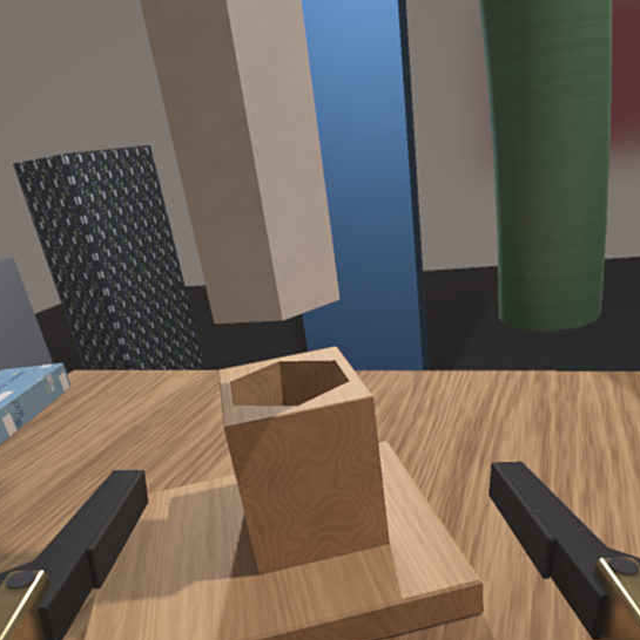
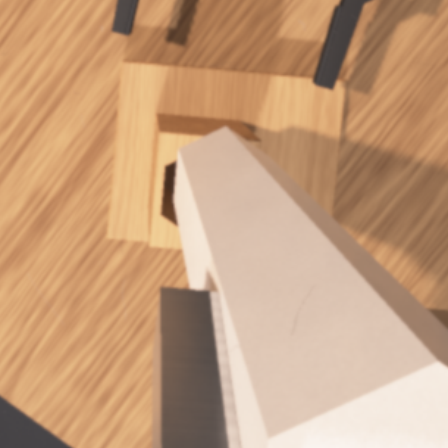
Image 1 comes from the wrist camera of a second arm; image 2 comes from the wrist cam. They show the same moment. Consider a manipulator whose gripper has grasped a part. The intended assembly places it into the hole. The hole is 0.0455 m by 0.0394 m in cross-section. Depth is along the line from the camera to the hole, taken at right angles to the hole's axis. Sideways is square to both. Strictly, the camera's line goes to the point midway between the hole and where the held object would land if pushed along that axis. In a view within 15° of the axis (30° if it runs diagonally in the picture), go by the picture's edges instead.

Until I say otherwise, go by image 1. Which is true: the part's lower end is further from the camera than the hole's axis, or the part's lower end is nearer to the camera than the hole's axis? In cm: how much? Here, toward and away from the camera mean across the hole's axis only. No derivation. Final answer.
Nearer, 1.61 cm
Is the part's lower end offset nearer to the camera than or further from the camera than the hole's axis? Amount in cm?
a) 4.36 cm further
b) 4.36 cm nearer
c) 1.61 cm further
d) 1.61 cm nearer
d
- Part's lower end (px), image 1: [273, 303]
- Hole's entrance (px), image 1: [287, 381]
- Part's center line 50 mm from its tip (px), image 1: [239, 115]
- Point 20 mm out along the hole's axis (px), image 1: [277, 326]
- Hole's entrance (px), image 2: [205, 194]
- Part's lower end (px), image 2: [221, 178]
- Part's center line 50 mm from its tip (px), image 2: [245, 223]
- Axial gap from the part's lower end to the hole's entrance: 3.17 cm
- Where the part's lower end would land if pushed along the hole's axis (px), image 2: [211, 159]
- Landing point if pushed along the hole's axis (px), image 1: [290, 399]
